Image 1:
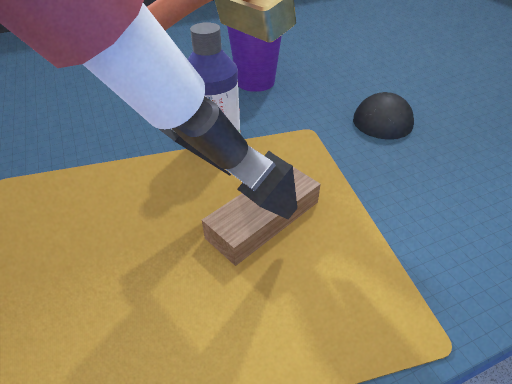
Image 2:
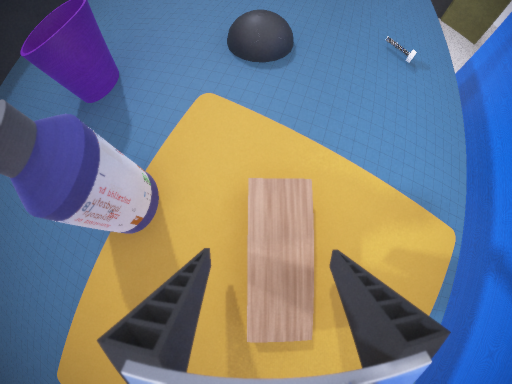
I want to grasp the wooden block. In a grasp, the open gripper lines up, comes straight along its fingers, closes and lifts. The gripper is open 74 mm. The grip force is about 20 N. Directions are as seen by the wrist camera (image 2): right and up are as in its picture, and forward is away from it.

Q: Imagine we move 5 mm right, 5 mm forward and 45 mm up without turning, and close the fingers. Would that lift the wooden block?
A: No.

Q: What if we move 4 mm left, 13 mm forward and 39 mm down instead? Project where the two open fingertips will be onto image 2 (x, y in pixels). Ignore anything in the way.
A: (211, 303) and (315, 304)

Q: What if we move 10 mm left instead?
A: (195, 256) and (315, 259)
